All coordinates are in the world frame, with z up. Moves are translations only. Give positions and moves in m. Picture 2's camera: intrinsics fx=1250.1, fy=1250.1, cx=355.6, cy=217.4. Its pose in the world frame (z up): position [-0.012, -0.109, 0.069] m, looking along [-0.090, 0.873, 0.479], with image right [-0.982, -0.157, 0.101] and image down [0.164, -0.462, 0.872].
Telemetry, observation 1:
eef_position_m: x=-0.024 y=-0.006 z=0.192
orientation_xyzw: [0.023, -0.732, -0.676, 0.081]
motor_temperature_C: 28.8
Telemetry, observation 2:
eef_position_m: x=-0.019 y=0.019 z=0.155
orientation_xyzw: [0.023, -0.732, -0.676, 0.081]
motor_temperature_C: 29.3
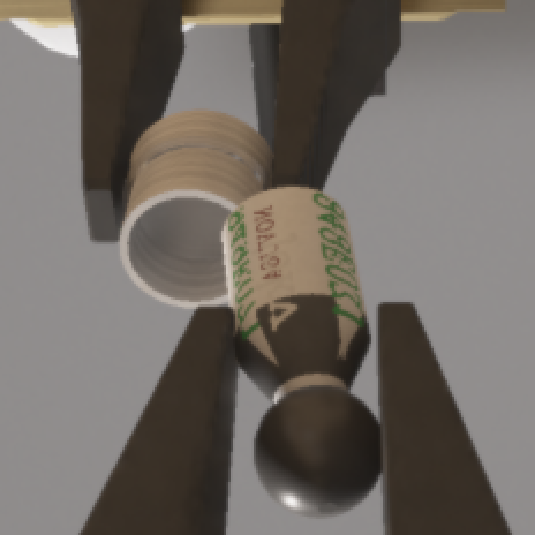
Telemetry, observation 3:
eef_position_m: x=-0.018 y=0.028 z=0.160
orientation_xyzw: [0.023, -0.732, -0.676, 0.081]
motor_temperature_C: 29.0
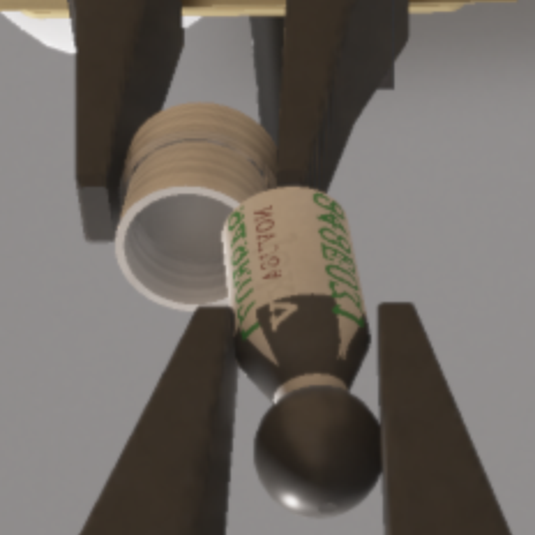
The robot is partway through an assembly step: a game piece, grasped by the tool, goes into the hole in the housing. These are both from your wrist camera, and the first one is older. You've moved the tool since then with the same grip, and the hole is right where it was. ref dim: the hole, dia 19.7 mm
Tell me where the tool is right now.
x=-0.018 y=0.028 z=0.160
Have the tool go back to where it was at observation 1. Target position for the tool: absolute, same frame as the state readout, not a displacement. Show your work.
Now at x=-0.018 y=0.028 z=0.160
Move by x=-0.006 y=-0.034 z=0.032
x: -0.018 - 0.006 = -0.024
y: 0.028 - 0.034 = -0.006
z: 0.160 + 0.032 = 0.192
=> x=-0.024 y=-0.006 z=0.192
